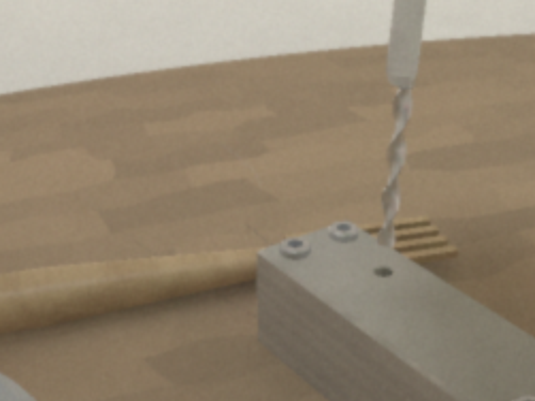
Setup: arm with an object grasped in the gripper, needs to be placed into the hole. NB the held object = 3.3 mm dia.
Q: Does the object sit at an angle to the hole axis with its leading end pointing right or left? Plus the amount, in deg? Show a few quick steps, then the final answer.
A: Leading end at (385, 244)
20 mm back along its center line: (398, 137)
If it were straight, that would be at (392, 138)
The difference has a component of 5.5 px right
At about 6.08 px/mm, that's 5.5 / 6.08 = 0.9 mm
Its tail end leans asin(0.9 / 20) = 3° that way, so its leading end points left
So: 3 degrees left
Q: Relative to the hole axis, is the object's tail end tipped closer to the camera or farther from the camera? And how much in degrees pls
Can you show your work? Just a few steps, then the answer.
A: If it were straight, the object would be seen about 61° from end-on
It's seen about 62° from end-on
Its tail end leans 62 - 61 = 1° farther from the camera, so its leading end points closer to the camera
So: 1 degree farther
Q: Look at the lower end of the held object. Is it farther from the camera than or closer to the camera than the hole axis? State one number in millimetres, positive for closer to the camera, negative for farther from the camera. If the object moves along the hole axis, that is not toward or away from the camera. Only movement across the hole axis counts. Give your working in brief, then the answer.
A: Leading end at (385, 244), hole at (382, 271)
Gap along the axis ≈ 10.9 mm
Pushed straight in, it lands at (381, 297)
Its miss has a component of 25.9 px closer to the camera
Scale that way ≈ 2.82 px/mm
Offset = 25.9 / 2.82 = 9.2 mm
So: 9.2
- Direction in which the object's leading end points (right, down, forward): [-0.12, 0.85, 0.51]
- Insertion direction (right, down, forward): [-0.07, 0.84, 0.53]
